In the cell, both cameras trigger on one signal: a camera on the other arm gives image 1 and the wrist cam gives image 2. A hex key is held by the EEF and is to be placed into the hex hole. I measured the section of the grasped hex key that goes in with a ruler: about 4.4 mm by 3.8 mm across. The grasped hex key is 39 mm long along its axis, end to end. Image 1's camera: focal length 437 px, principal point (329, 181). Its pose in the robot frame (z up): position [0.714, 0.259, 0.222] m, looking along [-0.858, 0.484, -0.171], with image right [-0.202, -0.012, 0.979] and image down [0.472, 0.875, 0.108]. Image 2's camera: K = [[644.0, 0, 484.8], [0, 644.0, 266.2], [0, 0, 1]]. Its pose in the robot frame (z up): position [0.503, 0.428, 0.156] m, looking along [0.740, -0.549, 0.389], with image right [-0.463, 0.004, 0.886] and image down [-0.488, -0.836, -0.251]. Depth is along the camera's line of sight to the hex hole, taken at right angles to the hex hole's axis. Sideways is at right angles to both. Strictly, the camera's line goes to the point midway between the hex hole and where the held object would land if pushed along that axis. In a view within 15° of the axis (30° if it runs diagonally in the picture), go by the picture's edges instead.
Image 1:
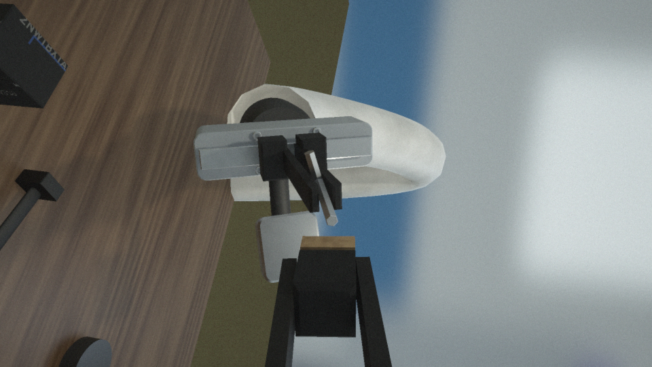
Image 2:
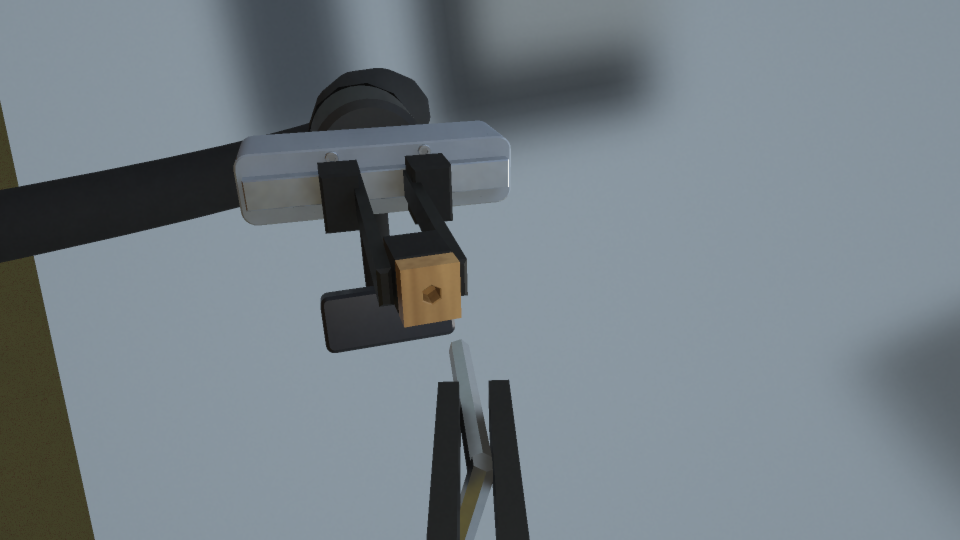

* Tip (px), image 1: (331, 220)
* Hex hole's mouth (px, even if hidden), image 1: (329, 260)
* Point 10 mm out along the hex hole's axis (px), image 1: (330, 243)
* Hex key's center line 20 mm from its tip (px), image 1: (323, 197)
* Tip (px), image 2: (458, 347)
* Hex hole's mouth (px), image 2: (431, 295)
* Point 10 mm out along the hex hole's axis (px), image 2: (442, 313)
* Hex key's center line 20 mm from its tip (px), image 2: (469, 405)
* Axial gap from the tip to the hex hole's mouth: 23 mm
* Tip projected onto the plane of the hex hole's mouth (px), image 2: (431, 299)
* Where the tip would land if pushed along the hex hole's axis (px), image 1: (328, 256)
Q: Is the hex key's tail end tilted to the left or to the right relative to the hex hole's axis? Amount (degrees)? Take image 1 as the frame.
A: 11° left
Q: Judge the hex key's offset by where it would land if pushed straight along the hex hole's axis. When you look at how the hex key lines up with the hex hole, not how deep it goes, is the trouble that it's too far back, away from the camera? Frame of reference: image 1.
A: No
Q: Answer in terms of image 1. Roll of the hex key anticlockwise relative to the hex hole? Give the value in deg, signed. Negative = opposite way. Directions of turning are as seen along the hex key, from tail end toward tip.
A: -15
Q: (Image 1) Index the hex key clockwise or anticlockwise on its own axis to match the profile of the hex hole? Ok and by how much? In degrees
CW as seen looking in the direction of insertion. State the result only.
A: 15° anticlockwise
